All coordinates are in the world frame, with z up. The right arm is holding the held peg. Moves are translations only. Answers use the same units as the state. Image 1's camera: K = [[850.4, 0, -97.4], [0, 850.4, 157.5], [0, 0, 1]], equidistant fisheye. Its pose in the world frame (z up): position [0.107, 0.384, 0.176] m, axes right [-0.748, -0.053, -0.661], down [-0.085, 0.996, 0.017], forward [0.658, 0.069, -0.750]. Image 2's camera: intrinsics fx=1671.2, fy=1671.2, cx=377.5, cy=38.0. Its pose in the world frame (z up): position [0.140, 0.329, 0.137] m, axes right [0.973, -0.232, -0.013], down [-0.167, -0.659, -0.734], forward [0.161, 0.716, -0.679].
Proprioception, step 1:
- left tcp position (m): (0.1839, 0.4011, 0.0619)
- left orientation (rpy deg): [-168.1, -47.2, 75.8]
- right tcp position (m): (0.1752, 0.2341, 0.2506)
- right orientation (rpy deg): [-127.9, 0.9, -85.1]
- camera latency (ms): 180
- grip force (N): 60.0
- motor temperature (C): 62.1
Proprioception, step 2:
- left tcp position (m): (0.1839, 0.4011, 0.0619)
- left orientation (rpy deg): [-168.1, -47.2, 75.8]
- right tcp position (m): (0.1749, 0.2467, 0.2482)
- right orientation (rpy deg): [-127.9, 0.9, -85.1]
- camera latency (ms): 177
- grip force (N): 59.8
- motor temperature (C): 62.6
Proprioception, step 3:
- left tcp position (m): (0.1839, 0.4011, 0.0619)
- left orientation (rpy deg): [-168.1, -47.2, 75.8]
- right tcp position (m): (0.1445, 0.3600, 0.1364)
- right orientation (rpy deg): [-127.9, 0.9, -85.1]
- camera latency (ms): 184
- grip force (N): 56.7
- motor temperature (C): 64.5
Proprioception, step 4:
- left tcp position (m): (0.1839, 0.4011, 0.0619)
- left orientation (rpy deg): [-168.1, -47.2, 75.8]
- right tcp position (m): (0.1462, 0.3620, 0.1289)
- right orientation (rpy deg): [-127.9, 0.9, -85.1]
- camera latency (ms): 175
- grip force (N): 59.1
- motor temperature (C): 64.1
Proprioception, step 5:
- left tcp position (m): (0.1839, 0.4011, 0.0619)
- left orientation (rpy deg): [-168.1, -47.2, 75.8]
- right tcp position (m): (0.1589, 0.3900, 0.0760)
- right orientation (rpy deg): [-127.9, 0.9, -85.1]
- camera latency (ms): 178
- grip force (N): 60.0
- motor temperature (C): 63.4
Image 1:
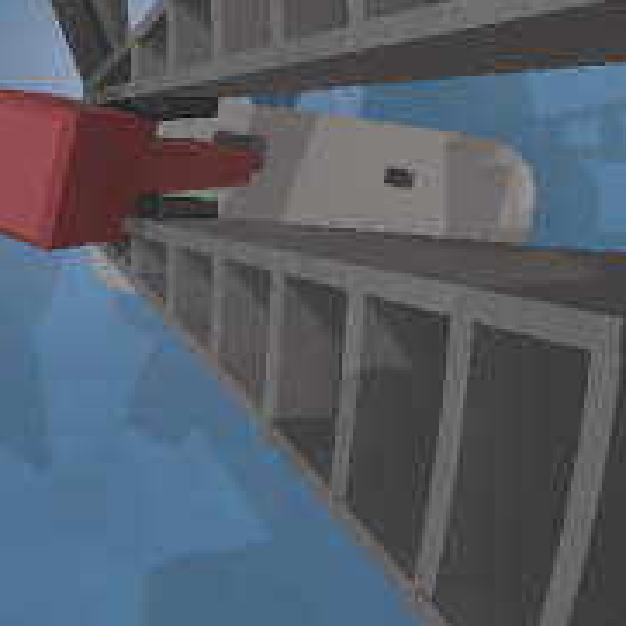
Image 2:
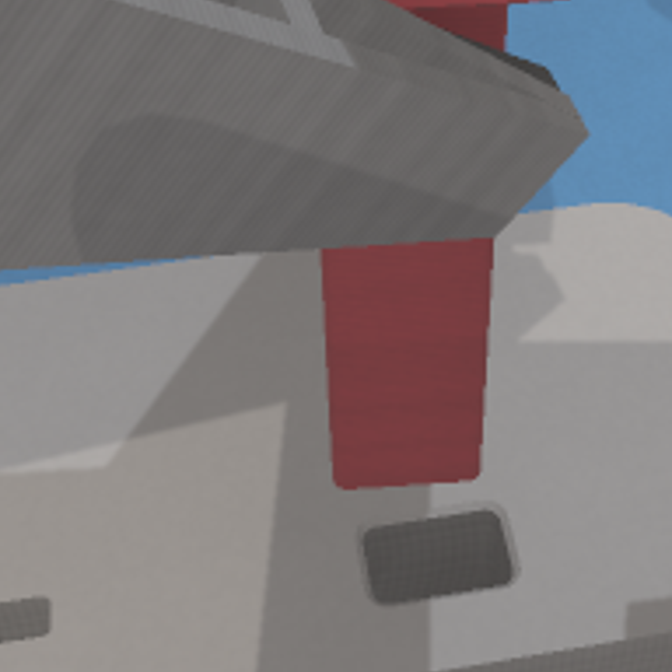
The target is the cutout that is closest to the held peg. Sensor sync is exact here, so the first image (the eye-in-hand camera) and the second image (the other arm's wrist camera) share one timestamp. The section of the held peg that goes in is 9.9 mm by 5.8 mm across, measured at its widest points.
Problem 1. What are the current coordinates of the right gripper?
(0.1589, 0.3900, 0.0760)
